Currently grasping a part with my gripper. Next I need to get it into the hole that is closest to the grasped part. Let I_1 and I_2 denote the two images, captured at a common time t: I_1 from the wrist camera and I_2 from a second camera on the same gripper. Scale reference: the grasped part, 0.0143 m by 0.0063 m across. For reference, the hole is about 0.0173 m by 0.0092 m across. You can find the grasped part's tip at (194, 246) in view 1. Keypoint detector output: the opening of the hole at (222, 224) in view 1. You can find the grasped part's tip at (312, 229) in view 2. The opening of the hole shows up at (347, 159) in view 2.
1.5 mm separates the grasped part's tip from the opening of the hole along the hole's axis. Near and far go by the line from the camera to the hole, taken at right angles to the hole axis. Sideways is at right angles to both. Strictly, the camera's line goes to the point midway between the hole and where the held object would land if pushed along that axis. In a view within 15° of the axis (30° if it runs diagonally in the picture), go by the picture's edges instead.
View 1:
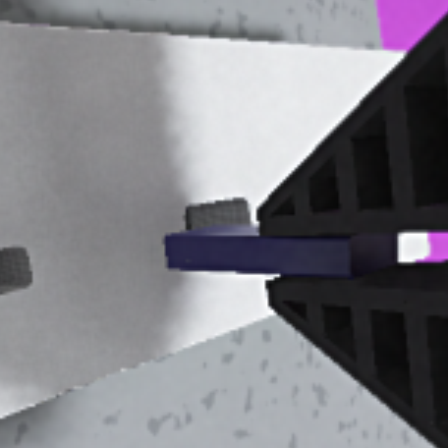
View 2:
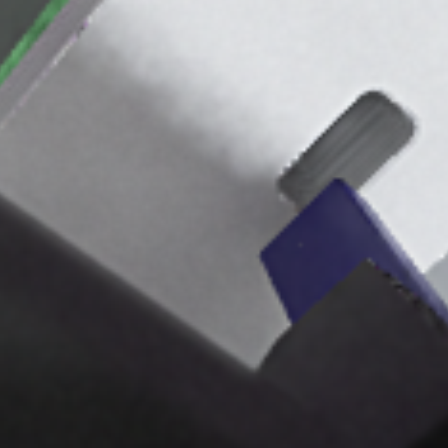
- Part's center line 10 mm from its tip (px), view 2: (337, 270)

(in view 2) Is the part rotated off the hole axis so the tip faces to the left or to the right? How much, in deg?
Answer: Left, 3 degrees
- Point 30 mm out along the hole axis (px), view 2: (432, 289)
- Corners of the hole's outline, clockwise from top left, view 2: (373, 84), (424, 129), (323, 228), (272, 187)
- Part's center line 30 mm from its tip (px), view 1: (331, 249)

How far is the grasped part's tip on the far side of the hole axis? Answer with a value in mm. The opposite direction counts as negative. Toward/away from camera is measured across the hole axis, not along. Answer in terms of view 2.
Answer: 5.6

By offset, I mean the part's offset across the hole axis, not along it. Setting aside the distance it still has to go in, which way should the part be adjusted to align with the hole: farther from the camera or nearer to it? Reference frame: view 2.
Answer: Nearer
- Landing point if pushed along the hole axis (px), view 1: (188, 246)
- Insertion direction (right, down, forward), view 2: [-0.10, -0.49, 0.87]
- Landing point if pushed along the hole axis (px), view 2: (309, 223)
